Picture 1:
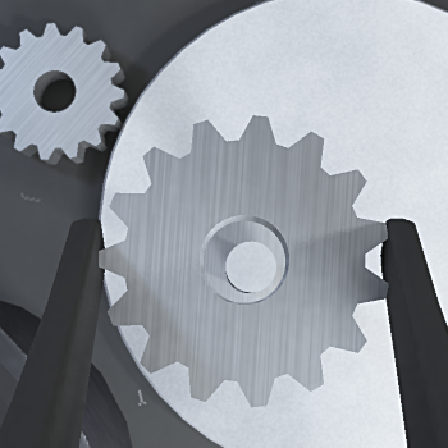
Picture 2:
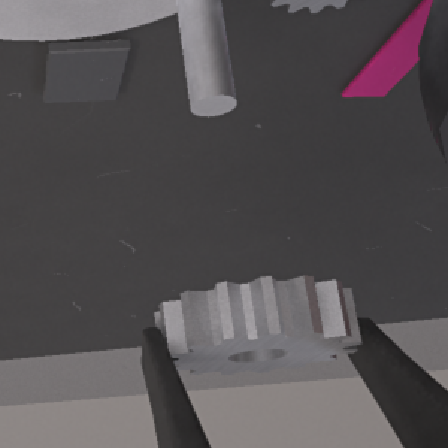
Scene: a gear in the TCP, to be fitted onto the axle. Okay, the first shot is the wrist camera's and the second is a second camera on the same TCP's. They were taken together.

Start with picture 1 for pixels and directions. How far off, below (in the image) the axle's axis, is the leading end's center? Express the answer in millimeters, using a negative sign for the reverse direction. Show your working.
Leading end at (244, 261), axle at (251, 266)
Gap along the axis ≈ 42.3 mm
Pushed straight on, it lands at (243, 267)
Its miss has a component of 0.4 px down in the image
Scale that way ≈ 5.5 px/mm
Offset = 0.4 / 5.5 = 0.1 mm
Answer: 0.1

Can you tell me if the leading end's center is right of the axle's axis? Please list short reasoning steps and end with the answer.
Leading end at (244, 261), axle at (251, 266)
Gap along the axis ≈ 42.3 mm
Pushed straight on, it lands at (243, 267)
Its miss has a component of 7.8 px left
Scale that way ≈ 5.49 px/mm
Offset = 7.8 / 5.49 = 1.4 mm
Answer: no
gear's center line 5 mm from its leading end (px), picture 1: (244, 260)
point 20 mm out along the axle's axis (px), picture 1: (252, 264)
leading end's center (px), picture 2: (250, 304)
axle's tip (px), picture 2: (213, 106)
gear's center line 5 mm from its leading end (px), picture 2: (254, 330)
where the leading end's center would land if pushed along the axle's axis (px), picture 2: (220, 105)
